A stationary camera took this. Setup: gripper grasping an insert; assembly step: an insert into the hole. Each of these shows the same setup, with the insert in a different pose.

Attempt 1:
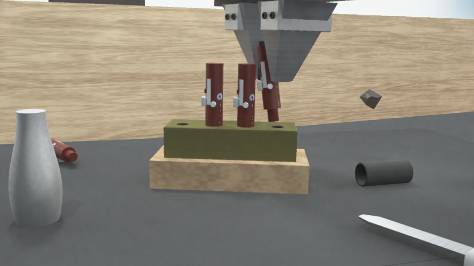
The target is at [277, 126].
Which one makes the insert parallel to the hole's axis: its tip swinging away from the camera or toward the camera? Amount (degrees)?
Away, 5 degrees
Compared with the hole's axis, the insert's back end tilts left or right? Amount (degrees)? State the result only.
Left, 8 degrees
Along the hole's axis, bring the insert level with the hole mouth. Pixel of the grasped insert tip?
[273, 126]
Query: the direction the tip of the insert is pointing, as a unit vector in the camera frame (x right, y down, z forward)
[0.11, 0.99, 0.10]
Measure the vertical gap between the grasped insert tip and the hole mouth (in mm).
3.6 mm

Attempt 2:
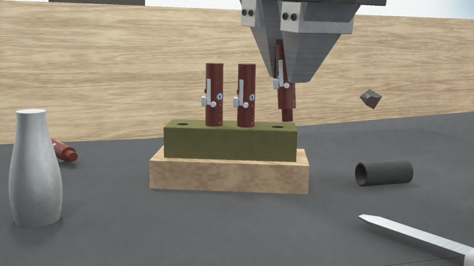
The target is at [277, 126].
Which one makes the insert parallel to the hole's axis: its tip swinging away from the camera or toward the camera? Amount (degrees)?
Away, 6 degrees
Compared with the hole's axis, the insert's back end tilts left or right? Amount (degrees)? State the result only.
Left, 4 degrees
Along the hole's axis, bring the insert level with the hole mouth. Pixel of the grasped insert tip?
[287, 128]
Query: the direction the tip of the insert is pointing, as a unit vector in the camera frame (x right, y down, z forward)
[0.05, 1.00, 0.09]
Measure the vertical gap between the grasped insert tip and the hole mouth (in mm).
4.6 mm

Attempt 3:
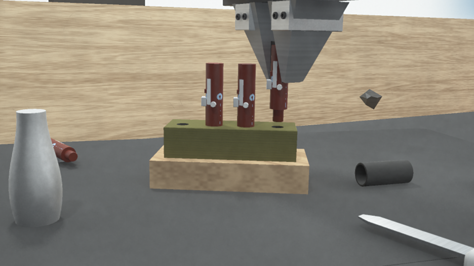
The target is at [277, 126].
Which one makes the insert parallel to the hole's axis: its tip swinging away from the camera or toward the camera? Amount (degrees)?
0 degrees
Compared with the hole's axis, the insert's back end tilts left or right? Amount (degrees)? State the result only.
0 degrees
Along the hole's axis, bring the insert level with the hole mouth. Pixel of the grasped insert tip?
[277, 126]
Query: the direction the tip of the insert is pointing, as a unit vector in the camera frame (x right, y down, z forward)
[-0.02, 0.98, 0.19]
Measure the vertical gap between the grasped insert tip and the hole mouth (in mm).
3.7 mm

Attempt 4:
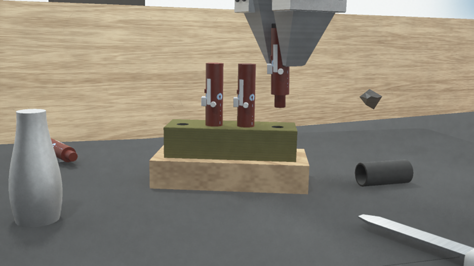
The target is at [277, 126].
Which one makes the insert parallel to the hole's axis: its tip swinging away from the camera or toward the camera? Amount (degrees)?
Toward, 1 degree
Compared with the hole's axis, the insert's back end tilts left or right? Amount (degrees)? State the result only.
Left, 2 degrees
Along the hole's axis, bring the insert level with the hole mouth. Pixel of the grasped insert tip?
[279, 129]
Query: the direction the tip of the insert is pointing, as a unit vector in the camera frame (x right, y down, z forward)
[0.01, 0.98, 0.21]
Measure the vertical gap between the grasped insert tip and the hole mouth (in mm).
14.3 mm

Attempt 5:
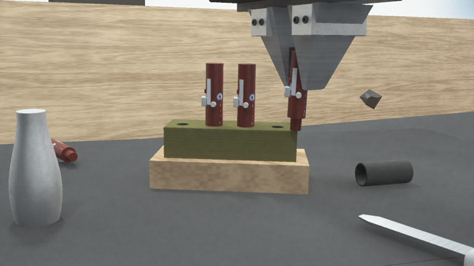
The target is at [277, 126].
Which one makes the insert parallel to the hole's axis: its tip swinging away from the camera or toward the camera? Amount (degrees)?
Toward, 2 degrees
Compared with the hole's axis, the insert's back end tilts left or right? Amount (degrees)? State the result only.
Right, 2 degrees
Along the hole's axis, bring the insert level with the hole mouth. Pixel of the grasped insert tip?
[295, 131]
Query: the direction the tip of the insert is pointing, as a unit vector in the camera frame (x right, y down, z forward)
[-0.04, 0.97, 0.22]
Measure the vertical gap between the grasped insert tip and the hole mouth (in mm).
0.7 mm

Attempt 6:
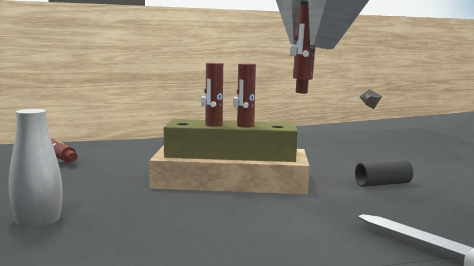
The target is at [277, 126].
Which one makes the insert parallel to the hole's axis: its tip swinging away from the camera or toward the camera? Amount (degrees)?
Toward, 3 degrees
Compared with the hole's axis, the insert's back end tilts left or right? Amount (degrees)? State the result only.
Right, 2 degrees
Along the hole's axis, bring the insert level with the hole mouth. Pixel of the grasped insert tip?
[299, 137]
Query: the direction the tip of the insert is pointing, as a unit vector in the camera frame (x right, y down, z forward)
[-0.05, 0.97, 0.24]
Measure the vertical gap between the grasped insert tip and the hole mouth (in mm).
26.3 mm

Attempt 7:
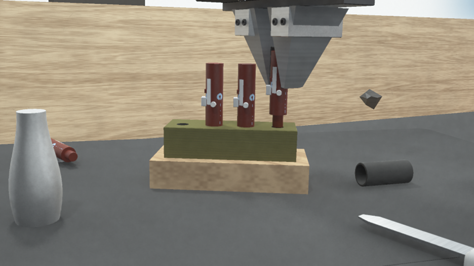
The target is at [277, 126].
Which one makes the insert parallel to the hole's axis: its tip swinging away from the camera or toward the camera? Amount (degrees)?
0 degrees
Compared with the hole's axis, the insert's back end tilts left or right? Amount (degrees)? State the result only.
0 degrees
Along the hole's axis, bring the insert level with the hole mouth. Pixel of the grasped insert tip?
[277, 126]
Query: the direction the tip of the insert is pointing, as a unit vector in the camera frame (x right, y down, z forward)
[-0.02, 0.98, 0.19]
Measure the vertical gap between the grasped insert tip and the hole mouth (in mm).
0.1 mm

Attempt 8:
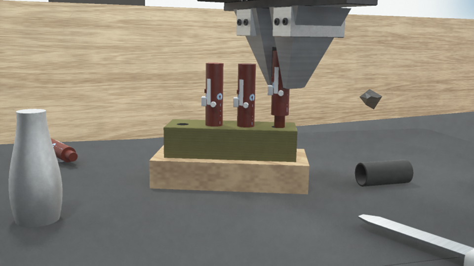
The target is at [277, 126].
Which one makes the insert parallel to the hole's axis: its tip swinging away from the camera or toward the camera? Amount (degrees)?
0 degrees
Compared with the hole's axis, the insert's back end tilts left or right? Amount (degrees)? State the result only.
0 degrees
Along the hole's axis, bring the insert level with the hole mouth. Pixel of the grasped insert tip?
[279, 127]
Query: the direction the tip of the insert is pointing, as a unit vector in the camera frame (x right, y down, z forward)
[-0.02, 0.98, 0.19]
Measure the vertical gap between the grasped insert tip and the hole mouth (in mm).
0.2 mm
